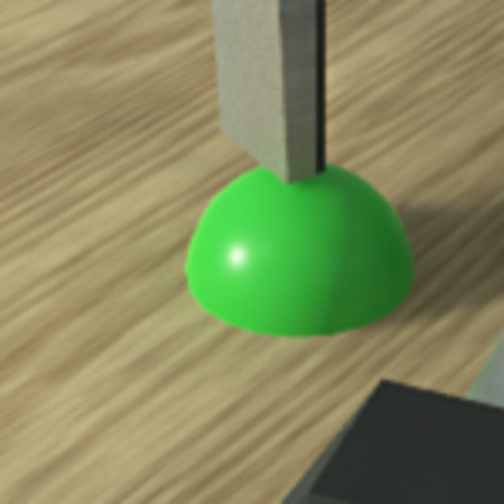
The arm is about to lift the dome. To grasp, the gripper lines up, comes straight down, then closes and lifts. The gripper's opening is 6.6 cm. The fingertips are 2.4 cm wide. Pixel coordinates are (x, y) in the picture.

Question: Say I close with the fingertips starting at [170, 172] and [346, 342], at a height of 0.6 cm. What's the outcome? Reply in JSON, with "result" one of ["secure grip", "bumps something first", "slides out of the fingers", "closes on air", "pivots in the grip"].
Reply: {"result": "secure grip"}
